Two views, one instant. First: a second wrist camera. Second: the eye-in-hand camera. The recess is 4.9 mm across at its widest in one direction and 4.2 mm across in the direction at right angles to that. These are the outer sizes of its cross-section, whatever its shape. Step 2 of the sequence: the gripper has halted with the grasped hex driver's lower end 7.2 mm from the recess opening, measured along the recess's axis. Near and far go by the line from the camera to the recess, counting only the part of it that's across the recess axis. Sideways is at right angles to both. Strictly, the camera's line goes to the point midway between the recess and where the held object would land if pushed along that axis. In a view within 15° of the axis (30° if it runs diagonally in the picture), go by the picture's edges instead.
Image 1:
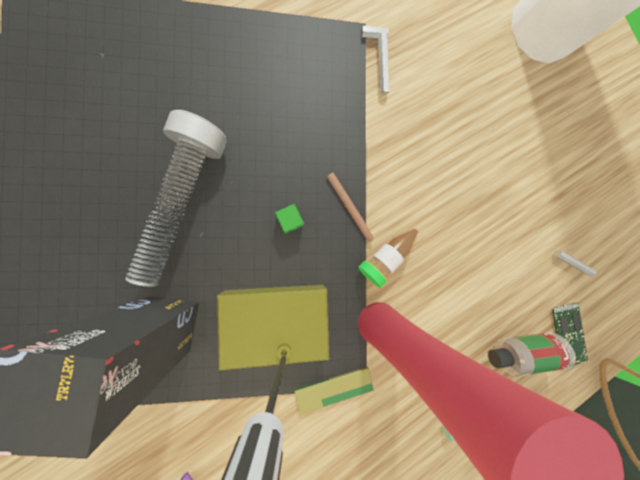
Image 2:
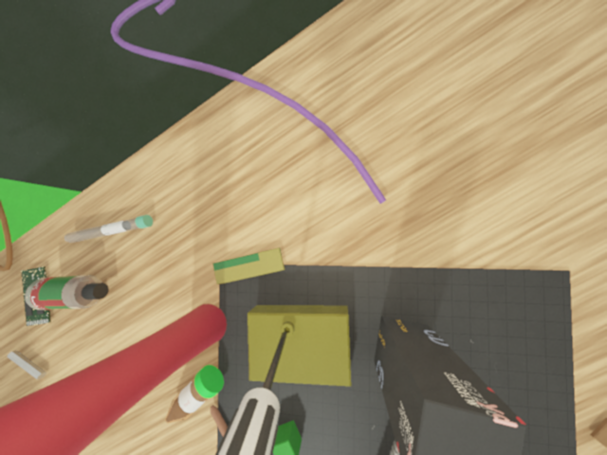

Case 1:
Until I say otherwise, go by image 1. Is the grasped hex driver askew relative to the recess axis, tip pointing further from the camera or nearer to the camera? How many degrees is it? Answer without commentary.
further, 1°
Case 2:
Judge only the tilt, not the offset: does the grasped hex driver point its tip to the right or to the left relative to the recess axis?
right
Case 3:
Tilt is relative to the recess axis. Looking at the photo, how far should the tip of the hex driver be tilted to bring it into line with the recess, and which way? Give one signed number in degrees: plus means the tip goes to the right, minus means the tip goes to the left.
-5°
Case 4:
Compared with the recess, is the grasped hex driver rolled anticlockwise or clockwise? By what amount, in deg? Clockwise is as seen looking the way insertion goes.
Can't tell exactly from this view: somewhere between 23° clockwise and 17° anticlockwise. I'd look again from closer, or from another side.
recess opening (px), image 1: (284, 353)
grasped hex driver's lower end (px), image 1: (283, 358)
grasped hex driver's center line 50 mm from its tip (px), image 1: (271, 403)
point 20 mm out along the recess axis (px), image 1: (283, 366)
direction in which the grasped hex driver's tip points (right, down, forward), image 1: [-0.04, 0.05, 1.00]
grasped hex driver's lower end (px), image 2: (284, 334)
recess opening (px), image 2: (286, 330)
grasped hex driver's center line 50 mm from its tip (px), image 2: (269, 378)
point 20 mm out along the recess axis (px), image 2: (279, 342)
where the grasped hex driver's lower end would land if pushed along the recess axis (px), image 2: (286, 329)
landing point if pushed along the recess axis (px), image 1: (283, 353)
